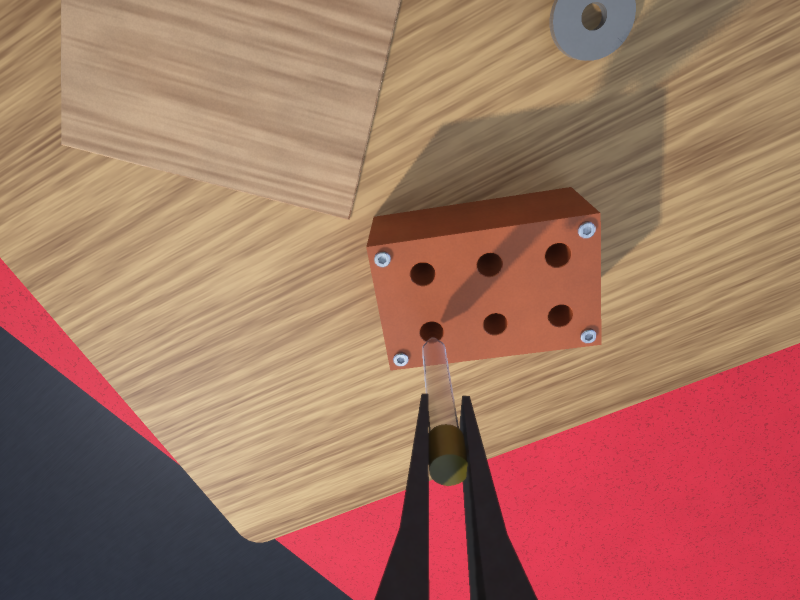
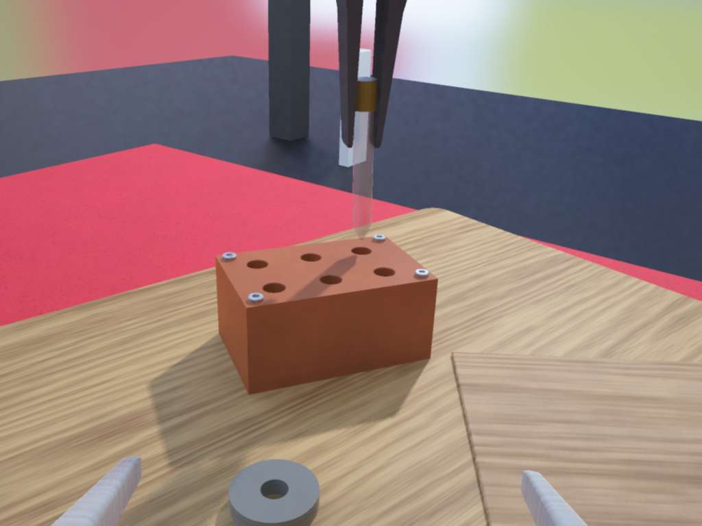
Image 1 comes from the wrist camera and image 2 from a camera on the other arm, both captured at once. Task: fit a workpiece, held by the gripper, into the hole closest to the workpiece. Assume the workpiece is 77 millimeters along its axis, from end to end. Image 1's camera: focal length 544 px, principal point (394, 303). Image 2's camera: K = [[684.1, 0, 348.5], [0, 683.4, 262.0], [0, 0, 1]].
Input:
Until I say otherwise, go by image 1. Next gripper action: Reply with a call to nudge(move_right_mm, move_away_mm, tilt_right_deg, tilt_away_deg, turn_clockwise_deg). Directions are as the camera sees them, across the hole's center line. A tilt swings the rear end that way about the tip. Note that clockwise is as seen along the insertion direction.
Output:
nudge(-0.1, -0.1, -2, 1, 0)
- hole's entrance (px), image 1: (431, 332)
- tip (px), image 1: (432, 339)
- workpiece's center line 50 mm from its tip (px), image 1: (441, 412)
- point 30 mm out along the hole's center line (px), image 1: (434, 371)
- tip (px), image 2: (361, 239)
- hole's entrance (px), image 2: (361, 250)
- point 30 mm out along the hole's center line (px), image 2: (364, 192)
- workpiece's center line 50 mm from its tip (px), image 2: (363, 138)
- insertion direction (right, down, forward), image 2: [-0.04, 0.92, 0.40]
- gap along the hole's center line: 0.0061 m
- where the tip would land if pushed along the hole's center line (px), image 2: (360, 250)
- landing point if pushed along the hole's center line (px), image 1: (432, 332)
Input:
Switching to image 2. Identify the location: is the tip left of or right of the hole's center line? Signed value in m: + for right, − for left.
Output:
-0.0002
